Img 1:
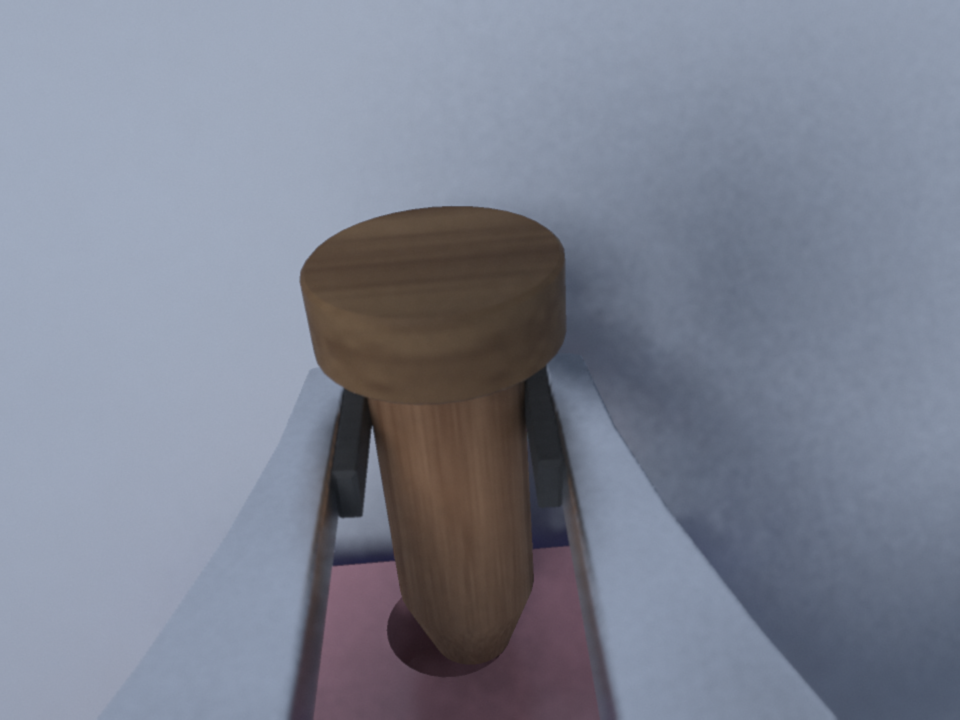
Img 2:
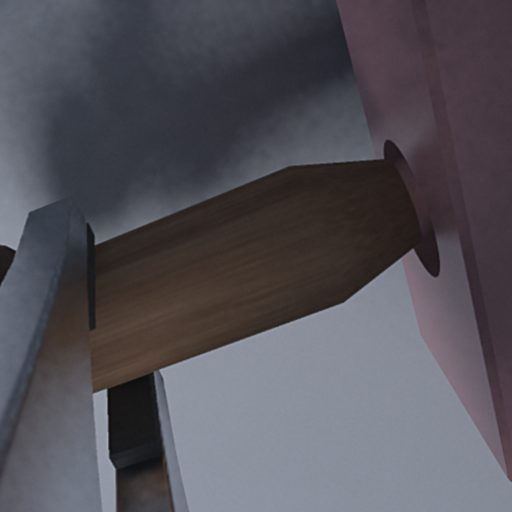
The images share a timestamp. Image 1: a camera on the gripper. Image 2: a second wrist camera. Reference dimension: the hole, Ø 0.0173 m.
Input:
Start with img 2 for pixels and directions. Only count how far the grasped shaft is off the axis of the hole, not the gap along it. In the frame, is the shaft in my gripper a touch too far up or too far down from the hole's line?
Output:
up
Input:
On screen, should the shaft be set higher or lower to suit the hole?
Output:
lower
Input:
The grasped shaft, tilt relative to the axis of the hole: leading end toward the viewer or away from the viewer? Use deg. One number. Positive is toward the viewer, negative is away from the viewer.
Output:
1
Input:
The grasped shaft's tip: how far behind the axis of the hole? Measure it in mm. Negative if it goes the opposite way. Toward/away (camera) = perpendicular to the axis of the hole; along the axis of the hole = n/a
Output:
-3.9
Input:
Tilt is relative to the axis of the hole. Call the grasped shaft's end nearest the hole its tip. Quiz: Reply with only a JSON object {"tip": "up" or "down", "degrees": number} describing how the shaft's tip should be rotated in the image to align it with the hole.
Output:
{"tip": "down", "degrees": 2}
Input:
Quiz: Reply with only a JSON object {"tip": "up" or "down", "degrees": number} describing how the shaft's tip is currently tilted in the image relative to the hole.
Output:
{"tip": "up", "degrees": 2}
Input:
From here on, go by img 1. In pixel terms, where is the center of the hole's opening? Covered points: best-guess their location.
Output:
(449, 624)
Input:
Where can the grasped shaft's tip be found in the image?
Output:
(472, 632)
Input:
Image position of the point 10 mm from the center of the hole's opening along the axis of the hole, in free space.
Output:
(445, 572)
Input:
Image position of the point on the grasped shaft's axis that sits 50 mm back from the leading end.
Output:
(436, 304)
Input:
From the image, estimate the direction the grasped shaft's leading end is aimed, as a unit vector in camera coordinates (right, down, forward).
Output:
[0.08, 0.84, 0.54]
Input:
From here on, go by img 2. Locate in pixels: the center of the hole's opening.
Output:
(410, 208)
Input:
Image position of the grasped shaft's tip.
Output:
(403, 200)
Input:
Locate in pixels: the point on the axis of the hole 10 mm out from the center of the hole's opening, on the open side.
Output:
(328, 237)
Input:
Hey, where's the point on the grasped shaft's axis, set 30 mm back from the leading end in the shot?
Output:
(160, 294)
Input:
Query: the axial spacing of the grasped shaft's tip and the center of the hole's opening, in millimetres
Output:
1.2 mm
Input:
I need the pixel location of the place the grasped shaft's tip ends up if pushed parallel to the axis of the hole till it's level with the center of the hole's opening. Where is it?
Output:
(413, 197)
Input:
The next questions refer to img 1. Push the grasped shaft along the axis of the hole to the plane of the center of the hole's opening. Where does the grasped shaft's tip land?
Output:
(472, 638)
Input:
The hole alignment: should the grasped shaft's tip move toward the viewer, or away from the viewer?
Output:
Away
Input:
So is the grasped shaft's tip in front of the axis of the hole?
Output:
Yes
